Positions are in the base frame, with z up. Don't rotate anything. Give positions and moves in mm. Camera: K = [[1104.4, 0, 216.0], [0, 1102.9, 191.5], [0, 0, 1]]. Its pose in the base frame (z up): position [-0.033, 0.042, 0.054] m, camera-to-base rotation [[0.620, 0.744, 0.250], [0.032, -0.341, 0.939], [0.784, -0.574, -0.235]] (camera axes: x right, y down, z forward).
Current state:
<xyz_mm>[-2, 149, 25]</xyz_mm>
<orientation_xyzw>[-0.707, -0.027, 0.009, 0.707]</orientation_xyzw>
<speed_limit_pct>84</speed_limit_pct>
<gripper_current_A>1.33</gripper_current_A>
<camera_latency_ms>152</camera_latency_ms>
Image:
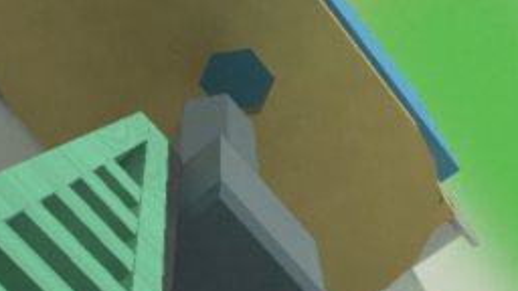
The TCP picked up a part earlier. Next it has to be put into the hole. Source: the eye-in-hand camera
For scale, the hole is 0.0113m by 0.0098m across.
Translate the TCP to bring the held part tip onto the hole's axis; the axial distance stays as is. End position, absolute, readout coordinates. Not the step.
[-1, 149, 29]

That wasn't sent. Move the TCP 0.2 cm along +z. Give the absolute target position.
[-2, 149, 27]
